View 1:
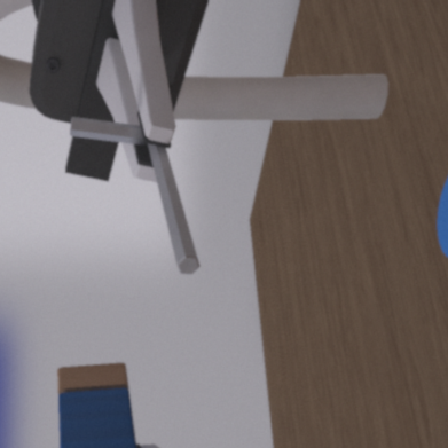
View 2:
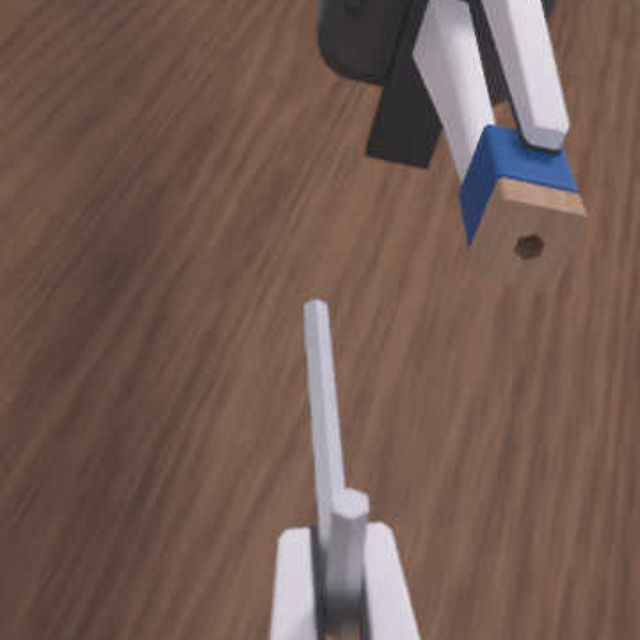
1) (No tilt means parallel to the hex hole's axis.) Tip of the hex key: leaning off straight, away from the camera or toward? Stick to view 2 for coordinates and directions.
Toward
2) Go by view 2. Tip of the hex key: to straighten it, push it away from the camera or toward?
Away
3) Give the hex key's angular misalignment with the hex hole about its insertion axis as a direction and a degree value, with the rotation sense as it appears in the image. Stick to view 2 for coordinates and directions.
anticlockwise 12 deg
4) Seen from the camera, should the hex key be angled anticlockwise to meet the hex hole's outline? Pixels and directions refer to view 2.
No
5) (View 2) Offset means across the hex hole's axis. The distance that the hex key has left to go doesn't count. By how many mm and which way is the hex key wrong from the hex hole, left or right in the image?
33.2 mm left
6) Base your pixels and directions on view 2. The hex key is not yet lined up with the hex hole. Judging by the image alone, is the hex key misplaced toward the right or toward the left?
Toward the left
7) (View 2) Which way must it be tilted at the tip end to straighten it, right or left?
right
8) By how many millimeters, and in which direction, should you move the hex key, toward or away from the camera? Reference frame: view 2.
5.6 mm toward the camera
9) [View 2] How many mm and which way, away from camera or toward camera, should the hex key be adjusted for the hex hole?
5.6 mm toward the camera.
